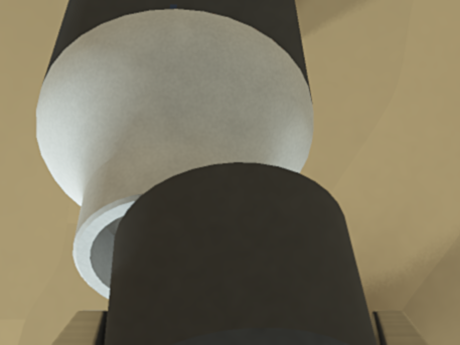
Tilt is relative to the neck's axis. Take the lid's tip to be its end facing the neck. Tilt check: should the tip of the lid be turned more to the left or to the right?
right
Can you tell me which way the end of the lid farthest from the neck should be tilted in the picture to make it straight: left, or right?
Left
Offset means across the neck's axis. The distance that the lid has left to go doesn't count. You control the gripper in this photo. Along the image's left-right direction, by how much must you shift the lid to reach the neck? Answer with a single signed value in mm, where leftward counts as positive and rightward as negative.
+12.4 mm
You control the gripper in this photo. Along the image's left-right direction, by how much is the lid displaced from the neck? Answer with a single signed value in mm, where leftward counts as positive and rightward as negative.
-12.4 mm
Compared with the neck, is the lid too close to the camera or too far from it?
Too close
